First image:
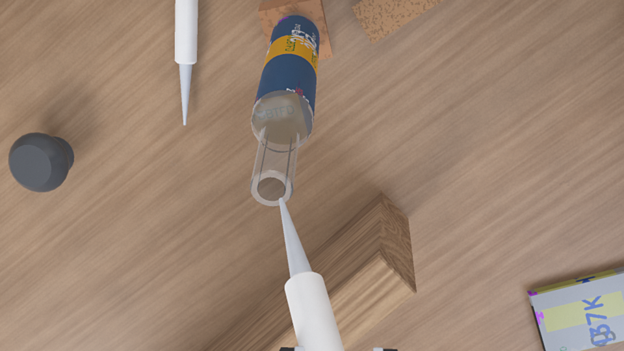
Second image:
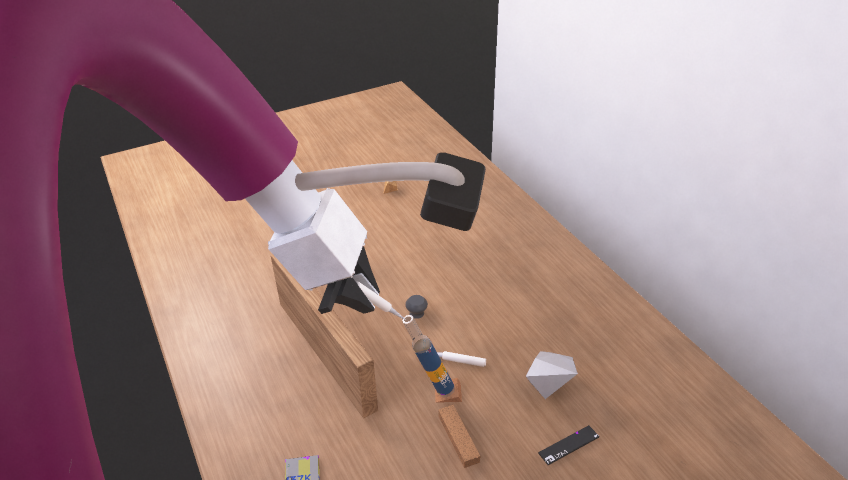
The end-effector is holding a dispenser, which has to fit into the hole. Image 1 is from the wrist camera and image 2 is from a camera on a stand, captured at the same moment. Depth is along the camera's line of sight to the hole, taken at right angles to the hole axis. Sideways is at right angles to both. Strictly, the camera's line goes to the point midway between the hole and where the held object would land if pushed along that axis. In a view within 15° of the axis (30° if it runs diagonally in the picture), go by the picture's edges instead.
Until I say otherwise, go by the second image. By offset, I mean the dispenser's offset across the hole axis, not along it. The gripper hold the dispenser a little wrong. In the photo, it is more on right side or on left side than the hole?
Left side
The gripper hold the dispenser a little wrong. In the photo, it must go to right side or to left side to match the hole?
Right side
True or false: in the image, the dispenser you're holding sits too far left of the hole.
True
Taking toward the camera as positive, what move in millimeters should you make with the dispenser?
-2 mm
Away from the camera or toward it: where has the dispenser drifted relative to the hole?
Toward it
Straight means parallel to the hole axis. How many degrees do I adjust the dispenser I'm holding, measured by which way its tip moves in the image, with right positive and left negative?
-19°
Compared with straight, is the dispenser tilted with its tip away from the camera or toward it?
It's tilted with its tip away from the camera.
